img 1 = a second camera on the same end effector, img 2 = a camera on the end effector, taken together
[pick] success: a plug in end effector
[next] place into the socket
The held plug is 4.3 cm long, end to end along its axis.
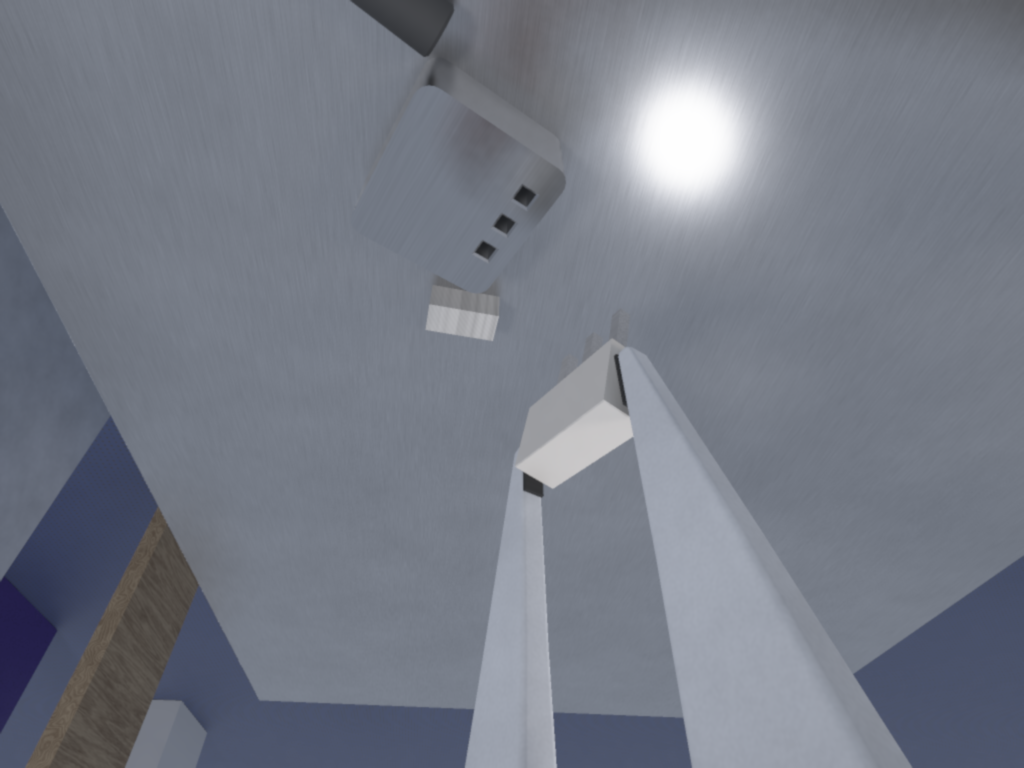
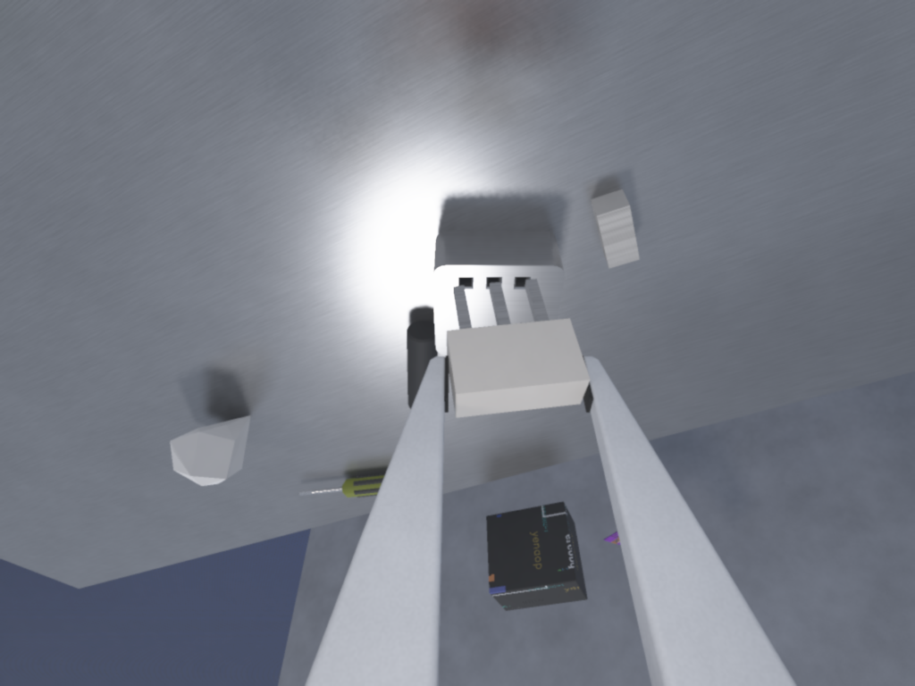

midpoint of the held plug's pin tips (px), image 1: (594, 338)
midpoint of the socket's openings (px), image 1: (504, 225)
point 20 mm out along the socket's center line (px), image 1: (503, 258)
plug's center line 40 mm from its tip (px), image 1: (577, 439)
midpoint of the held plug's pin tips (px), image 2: (494, 286)
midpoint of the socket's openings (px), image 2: (493, 283)
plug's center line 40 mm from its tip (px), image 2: (519, 390)
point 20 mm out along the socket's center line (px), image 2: (496, 314)
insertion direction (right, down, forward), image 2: [0.00, -0.70, 0.72]
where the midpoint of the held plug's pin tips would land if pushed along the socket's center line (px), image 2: (489, 219)
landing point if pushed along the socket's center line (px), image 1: (582, 262)

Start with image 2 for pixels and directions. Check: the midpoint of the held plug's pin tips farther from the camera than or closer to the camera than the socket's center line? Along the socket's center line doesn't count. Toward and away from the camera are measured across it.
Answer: closer

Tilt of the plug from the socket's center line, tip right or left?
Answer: left

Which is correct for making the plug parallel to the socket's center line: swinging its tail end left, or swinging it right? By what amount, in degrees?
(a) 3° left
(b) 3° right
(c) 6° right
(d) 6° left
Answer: d

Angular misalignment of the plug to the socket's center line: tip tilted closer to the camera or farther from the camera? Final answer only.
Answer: closer

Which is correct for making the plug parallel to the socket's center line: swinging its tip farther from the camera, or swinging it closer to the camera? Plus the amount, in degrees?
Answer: farther, 10°

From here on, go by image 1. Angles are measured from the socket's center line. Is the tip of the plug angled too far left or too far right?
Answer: Too far right

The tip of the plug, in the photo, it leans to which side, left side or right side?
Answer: right
